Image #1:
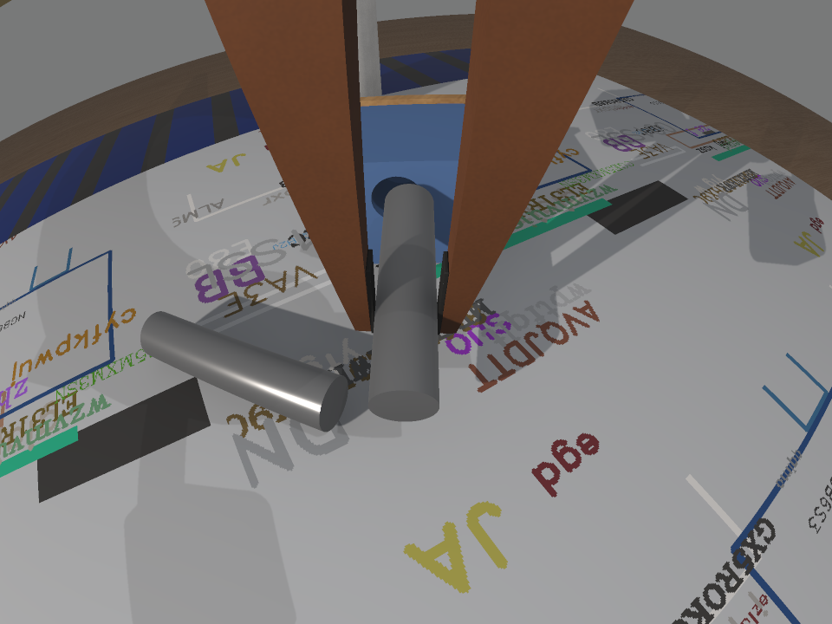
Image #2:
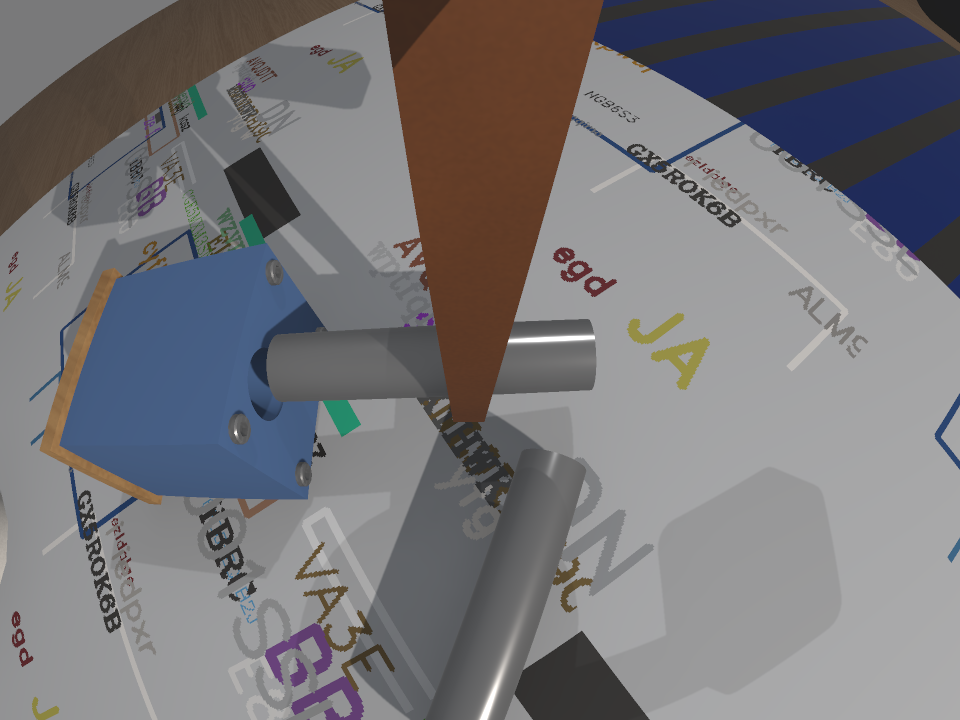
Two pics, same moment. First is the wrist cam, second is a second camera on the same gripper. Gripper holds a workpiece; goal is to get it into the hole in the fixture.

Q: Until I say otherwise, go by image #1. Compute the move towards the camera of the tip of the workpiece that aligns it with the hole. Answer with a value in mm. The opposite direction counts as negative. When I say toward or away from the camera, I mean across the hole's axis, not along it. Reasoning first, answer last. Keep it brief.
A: Image #1: leading end at (409, 203), hole at (397, 199)
Image #2: leading end at (280, 368), hole at (267, 384)
Let g be the gap along the axis, d the offset away from image #1's camera, and s the offset to the right in image #1
s ≈ 4.1 mm
In image #1 it looks 1.1 mm out along the axis: 0.52 g + 0.85 d - 0.02 s = 1.1
In image #2 it looks 3.6 mm out along the axis: 0.86 g + 0.41 d + 0.3 s = 3.6
Solving: g = 3.0 mm, d = -0.4 mm
Final answer: -0.4

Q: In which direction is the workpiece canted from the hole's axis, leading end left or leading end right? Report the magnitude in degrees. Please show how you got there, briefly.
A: Leading end at (409, 203)
50 mm back along its center line: (405, 325)
If it were straight, that would be at (403, 312)
The difference has a component of 3.6 px right
At about 4.0 px/mm, that's 3.6 / 4.0 = 0.9 mm
Its back end leans asin(0.9 / 50) = 1° that way, so its leading end points left
Final answer: 1° left

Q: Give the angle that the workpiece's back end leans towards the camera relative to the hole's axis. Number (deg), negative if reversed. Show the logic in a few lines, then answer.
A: If it were straight, the workpiece would be seen about 32° from end-on
It's seen about 38° from end-on
Its back end leans 38 - 32 = 6° farther from the camera, so its leading end points closer to the camera
Final answer: -6

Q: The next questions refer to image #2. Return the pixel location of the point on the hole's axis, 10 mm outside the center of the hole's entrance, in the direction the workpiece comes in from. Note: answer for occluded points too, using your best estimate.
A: (303, 381)

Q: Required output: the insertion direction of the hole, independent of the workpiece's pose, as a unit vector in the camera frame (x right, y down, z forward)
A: [-0.99, 0.09, 0.12]

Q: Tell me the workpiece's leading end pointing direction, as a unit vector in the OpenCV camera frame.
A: [-1.00, 0.04, 0.03]

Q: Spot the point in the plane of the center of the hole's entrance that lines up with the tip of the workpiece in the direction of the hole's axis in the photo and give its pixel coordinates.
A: (269, 369)

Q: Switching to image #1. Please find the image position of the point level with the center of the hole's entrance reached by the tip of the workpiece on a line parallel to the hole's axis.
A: (409, 198)
